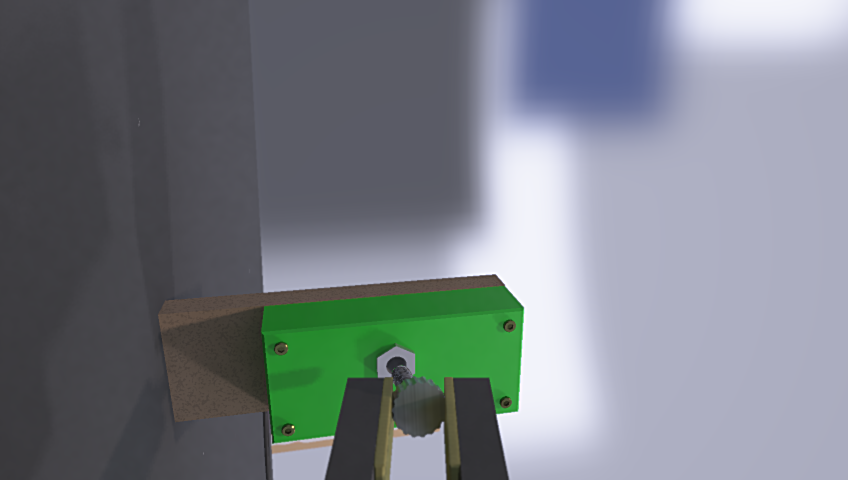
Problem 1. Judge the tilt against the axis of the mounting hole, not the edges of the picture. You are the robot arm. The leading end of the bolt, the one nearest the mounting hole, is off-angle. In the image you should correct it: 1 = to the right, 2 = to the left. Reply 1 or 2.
1
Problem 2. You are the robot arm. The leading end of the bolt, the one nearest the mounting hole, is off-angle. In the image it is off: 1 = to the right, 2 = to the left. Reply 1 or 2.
2
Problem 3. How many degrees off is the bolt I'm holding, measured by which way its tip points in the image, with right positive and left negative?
-3.8°
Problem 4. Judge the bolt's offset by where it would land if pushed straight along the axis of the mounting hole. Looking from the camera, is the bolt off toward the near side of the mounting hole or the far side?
Near side
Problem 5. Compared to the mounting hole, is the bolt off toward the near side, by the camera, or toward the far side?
Toward the near side, 3.1 mm.
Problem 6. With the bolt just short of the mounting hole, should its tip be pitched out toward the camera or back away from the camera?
Out toward the camera
